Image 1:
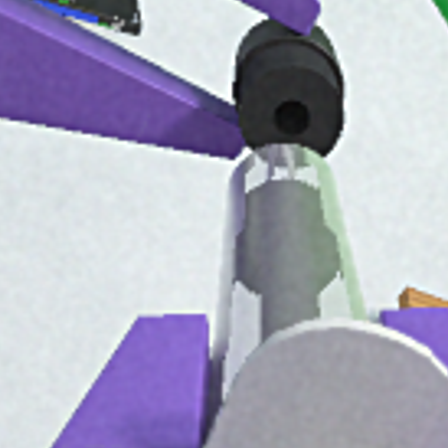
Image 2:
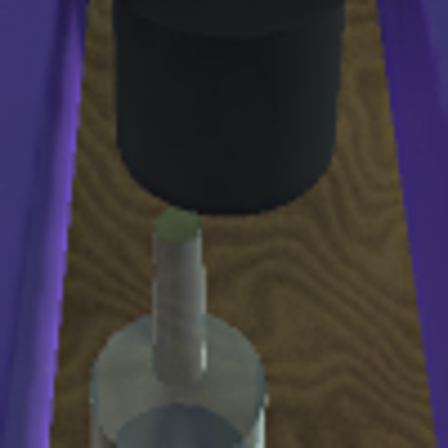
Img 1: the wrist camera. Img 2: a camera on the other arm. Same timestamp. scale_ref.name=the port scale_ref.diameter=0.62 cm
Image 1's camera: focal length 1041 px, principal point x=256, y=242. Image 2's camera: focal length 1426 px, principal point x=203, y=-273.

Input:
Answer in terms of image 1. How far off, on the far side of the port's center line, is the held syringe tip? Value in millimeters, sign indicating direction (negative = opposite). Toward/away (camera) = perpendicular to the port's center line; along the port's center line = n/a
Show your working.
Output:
Image 1: tip at x=279, y=155, port at x=291, y=118
Image 2: tip at x=178, y=225, port at x=225, y=131
Let g be the gap along the axis, d the offset away from image 1's camera, and s the offset to the right in image 1
s ≈ -2.4 mm
In image 1 it looks 5.4 mm out along the axis: 0.26 g + 0.96 d + 0.03 s = 5.4
In image 2 it looks 7.6 mm out along the axis: 0.71 g - 0.38 d - 0.6 s = 7.6
Solving: g = 10.2 mm, d = 2.9 mm
So: +2.9

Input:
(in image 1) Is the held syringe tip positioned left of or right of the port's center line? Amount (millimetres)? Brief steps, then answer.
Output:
Tip at x=279, y=155, port at x=291, y=118
Gap along the axis ≈ 10.3 mm
Pushed straight in, it lands at x=278, y=137
Its miss has a component of 14.6 px left
Scale that way ≈ 6.05 px/mm
Offset = 14.6 / 6.05 = 2.4 mm
So: 2.4 mm left

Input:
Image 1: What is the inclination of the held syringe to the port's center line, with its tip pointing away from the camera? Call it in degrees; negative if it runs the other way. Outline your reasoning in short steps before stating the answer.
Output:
Tip at x=279, y=155
50 mm back along its center line: x=288, y=286
If it were straight, that would be at x=288, y=286
The difference has a component of 0.0 px toward the camera
At about 8.12 px/mm, that's 0.0 / 8.12 = 0.0 mm
Its tail end leans asin(0.0 / 50) = 0° that way
So: 0
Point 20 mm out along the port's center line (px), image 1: x=295, y=154
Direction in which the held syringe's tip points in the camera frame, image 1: [0.00, -0.37, 0.93]
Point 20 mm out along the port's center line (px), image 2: x=221, y=301
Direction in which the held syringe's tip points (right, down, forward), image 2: [0.01, -0.87, -0.49]
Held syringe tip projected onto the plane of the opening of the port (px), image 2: x=178, y=134
